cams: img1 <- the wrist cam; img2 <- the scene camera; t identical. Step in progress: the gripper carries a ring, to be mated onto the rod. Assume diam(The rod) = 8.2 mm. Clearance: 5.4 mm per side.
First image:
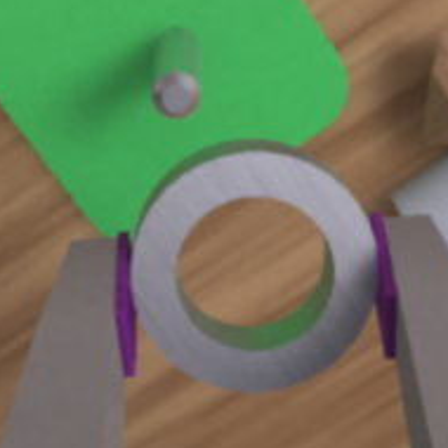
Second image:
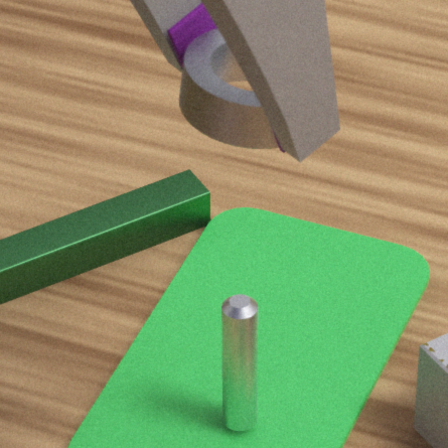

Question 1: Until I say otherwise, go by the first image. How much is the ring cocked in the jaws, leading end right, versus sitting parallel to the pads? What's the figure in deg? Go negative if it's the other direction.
-3
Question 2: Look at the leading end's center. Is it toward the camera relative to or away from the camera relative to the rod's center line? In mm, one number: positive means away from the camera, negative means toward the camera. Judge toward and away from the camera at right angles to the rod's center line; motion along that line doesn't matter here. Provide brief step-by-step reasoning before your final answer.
The first image: leading end at [249, 253], rod at [176, 98]
The second image: leading end at [250, 107], rod at [239, 301]
Let g be the gap along the axis, d the offset away from the first image's camera, and s the offset to the right in the first image
s ≈ 9.2 mm
In the first image it looks 19.2 mm out along the axis: 0.26 g + 0.96 d - 0.07 s = 19.2
In the second image it looks 39.4 mm out along the axis: 0.74 g - 0.4 d - 0.54 s = 39.4
Solving: g = 62.0 mm, d = 3.9 mm
=> 3.9
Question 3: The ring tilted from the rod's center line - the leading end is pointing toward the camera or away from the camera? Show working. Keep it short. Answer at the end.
Leading end at [249, 253]
10 mm back along its center line: [254, 273]
If it were straight, that would be at [253, 284]
The difference has a component of 10.0 px toward the camera
At about 7.81 px/mm, that's 10.0 / 7.81 = 1.3 mm
Its back end leans asin(1.3 / 10) = 7° that way, so its leading end points away from the camera
=> Away
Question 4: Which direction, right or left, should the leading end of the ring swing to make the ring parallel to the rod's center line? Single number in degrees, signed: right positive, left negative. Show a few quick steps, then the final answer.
Leading end at [249, 253]
10 mm back along its center line: [254, 273]
If it were straight, that would be at [253, 284]
The difference has a component of 2.1 px right
At about 8.44 px/mm, that's 2.1 / 8.44 = 0.2 mm
Its back end leans asin(0.2 / 10) = 1° that way, so its leading end points left
=> 1
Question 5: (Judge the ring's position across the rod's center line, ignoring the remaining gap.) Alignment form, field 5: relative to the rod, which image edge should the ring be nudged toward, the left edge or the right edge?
Left edge
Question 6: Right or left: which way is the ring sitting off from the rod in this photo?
right
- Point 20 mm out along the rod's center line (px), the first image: [175, 132]
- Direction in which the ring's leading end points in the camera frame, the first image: [-0.03, -0.23, 0.97]
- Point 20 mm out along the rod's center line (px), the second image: [239, 233]
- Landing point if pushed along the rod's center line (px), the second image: [250, 330]
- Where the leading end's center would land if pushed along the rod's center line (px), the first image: [232, 118]
